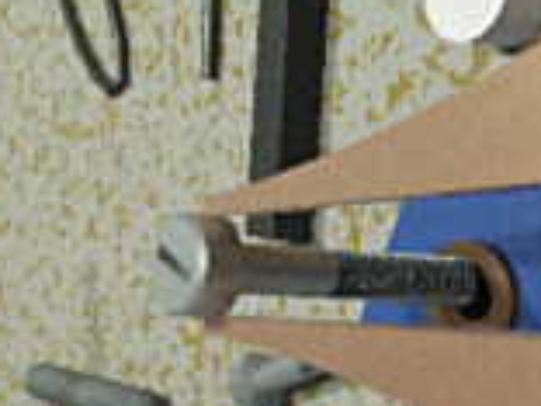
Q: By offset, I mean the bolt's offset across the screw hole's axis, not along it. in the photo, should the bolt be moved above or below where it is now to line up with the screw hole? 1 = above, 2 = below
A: 2

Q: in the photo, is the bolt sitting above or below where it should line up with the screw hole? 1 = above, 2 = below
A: 1

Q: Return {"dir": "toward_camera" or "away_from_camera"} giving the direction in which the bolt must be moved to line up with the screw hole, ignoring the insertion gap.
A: {"dir": "away_from_camera"}

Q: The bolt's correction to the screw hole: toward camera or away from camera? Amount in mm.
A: Away from camera, 1.4 mm.

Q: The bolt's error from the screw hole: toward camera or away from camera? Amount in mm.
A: Toward camera, 1.4 mm.

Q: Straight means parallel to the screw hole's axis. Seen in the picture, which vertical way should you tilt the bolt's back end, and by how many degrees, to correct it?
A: Down, 4°

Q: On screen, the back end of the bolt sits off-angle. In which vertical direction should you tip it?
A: Down

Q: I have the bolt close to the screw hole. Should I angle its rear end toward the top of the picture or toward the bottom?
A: Bottom
